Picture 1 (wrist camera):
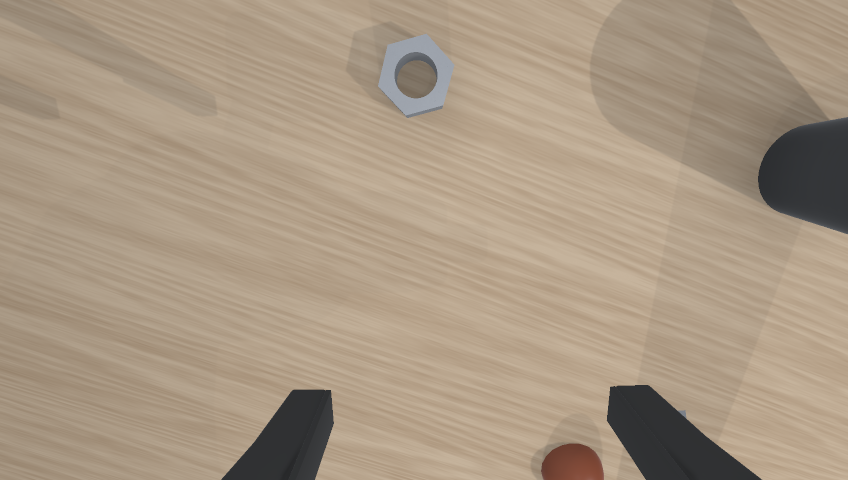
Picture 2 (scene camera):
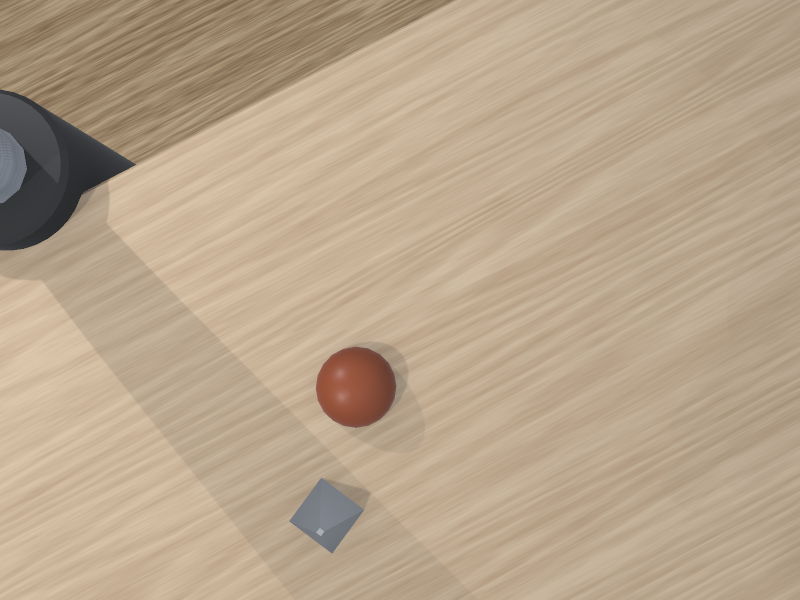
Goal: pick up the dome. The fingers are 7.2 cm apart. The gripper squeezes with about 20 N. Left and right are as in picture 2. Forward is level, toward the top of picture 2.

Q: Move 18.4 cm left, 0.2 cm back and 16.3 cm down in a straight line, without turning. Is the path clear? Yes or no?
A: No
